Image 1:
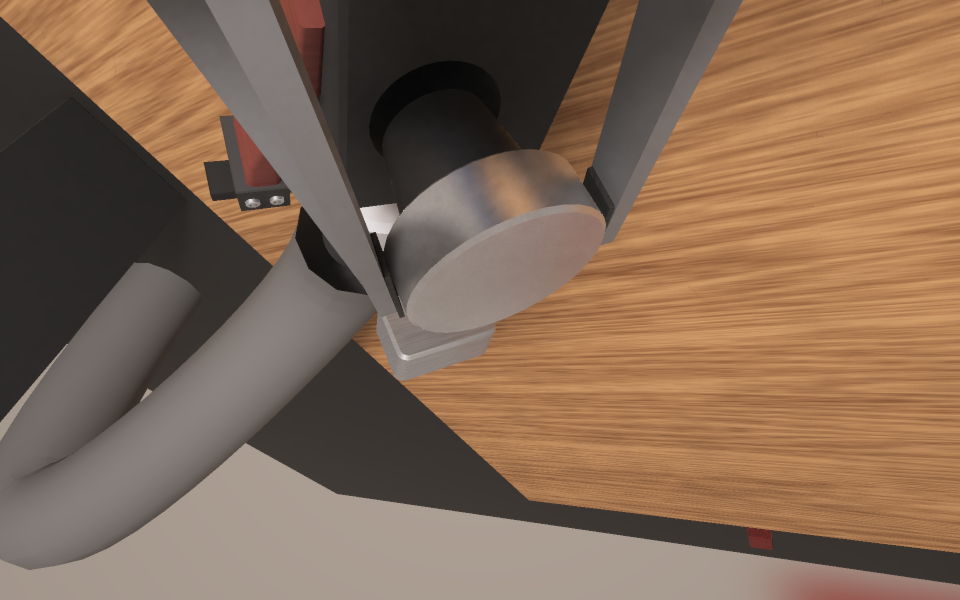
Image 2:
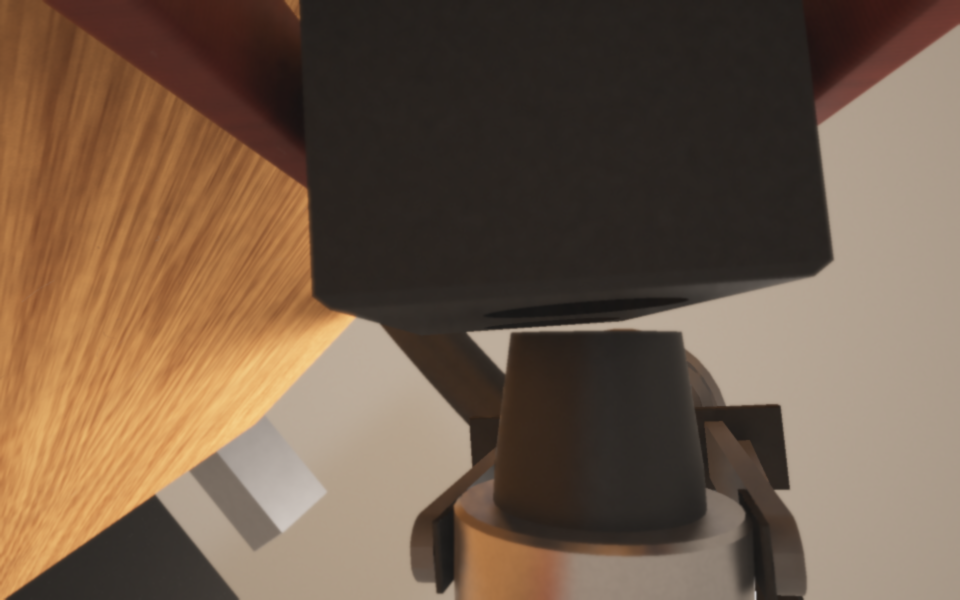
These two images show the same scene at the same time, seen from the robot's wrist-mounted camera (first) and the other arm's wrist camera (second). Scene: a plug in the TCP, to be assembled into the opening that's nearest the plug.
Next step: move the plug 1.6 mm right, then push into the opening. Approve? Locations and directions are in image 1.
Not yet. Swing the plug's rear end 4° left, pivoting on its leading end. Then make that move, and push it straight in.
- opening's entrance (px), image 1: (436, 120)
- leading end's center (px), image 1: (436, 136)
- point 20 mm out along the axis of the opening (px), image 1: (463, 182)
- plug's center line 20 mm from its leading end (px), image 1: (468, 198)
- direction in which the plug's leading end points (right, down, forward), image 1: [-0.40, -0.84, 0.37]
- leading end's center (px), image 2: (594, 332)
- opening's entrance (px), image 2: (583, 308)
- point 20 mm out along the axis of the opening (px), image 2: (593, 428)
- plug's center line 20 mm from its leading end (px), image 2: (595, 454)
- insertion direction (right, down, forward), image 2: [-0.07, -0.99, 0.09]
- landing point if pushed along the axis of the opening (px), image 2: (591, 307)
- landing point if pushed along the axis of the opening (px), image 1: (431, 124)
